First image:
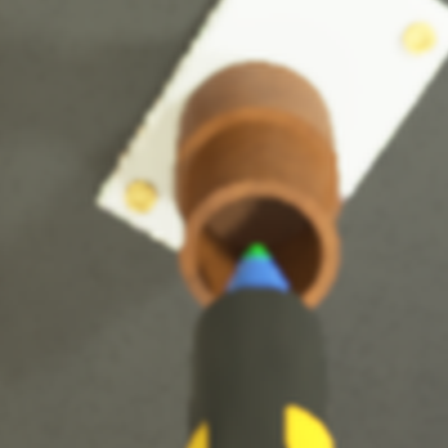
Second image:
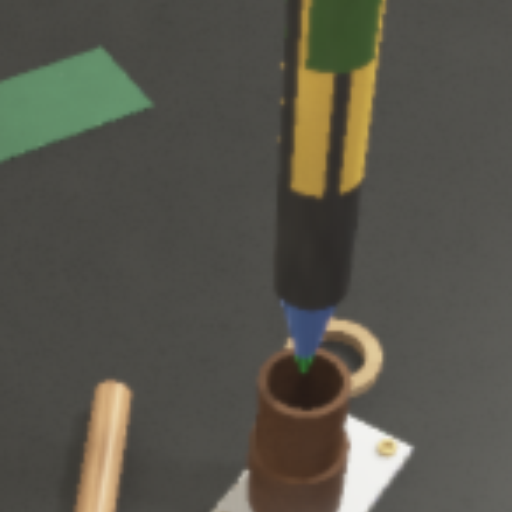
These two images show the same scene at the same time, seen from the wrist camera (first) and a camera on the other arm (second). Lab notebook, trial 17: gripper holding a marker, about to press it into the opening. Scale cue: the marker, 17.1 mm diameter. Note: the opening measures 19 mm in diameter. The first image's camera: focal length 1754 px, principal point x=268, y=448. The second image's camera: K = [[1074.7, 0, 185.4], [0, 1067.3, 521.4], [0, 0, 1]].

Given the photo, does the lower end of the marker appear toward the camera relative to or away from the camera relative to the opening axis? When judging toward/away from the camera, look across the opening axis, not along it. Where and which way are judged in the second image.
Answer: away
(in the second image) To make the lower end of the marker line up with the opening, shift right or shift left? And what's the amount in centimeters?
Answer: right, 0.1 cm
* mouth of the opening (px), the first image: x=259, y=255
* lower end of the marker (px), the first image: x=256, y=252
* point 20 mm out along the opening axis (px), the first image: x=260, y=315
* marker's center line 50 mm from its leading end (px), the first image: x=259, y=423
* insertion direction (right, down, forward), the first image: [-0.01, -0.50, 0.86]
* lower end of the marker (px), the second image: x=303, y=370
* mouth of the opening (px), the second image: x=304, y=380
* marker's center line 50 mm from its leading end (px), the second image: x=317, y=209
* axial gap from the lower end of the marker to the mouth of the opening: 0.2 cm
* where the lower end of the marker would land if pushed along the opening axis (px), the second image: x=303, y=376
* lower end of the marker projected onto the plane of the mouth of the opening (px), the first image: x=256, y=245
